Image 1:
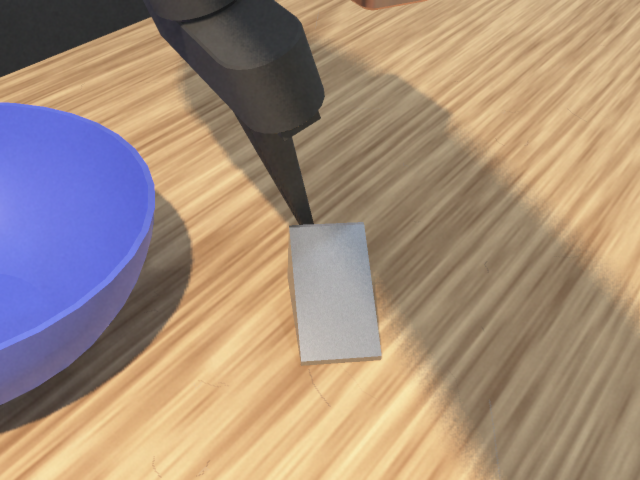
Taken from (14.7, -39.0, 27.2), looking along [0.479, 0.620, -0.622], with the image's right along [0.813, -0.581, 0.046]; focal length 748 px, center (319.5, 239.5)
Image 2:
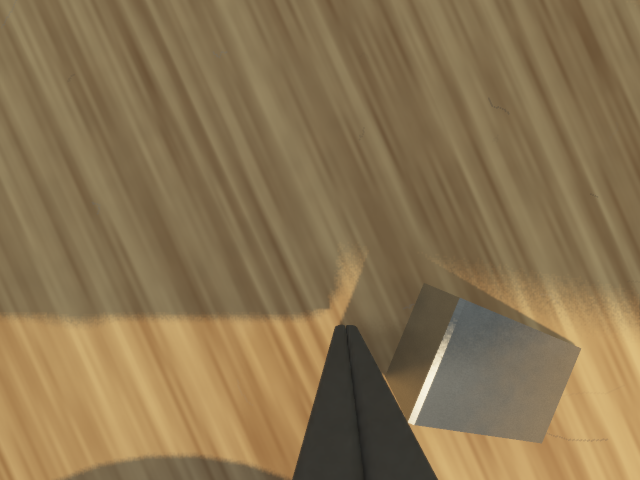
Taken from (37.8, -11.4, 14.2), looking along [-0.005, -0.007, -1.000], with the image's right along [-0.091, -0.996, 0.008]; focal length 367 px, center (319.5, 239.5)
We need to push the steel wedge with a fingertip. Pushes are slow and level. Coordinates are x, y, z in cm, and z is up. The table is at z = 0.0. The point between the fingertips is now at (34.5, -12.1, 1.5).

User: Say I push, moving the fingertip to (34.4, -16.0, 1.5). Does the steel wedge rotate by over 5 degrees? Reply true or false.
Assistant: true

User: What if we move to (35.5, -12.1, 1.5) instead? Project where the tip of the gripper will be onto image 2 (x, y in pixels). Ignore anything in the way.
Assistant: (342, 303)

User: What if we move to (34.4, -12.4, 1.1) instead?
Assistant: (351, 330)
